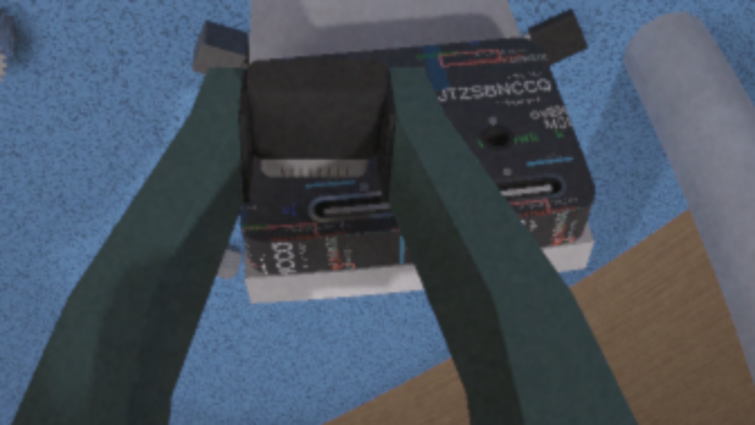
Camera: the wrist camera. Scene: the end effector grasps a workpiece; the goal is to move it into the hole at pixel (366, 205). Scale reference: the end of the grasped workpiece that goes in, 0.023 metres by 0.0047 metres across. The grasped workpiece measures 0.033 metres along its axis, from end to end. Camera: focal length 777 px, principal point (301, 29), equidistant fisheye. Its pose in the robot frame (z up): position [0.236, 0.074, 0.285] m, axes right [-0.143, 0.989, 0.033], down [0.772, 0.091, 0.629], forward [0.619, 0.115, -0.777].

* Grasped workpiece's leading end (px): (314, 167)
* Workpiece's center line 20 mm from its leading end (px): (316, 116)
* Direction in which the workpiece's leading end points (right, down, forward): [0.00, 0.65, 0.76]
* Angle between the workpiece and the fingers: 71.8°
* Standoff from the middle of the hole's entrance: 0.68 cm
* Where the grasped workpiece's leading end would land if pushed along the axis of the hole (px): (316, 187)
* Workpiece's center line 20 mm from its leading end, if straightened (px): (307, 102)

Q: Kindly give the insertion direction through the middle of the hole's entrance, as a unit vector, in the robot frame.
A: [0.97, 0.23, 0.00]

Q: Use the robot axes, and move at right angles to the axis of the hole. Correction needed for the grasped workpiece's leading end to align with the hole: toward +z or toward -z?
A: +z

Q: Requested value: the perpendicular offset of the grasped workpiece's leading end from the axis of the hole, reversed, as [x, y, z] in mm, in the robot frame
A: [-2.4, 10.3, 6.4]

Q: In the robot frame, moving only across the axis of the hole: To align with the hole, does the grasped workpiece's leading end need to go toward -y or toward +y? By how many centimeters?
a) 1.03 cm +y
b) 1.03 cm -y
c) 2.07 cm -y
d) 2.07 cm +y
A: a

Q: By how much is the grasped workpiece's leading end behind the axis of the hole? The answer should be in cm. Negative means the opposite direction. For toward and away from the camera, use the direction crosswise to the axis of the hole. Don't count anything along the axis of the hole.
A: 0.64

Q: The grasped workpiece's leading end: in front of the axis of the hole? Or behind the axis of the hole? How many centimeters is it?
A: 0.64 cm behind

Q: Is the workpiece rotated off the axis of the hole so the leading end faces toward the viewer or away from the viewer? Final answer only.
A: Away

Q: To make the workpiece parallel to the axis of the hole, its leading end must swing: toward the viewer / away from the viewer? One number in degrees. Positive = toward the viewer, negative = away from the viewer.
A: 10.3

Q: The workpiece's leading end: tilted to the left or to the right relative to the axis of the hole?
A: Left

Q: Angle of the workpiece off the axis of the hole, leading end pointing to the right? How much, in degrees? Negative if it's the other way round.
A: -4.6
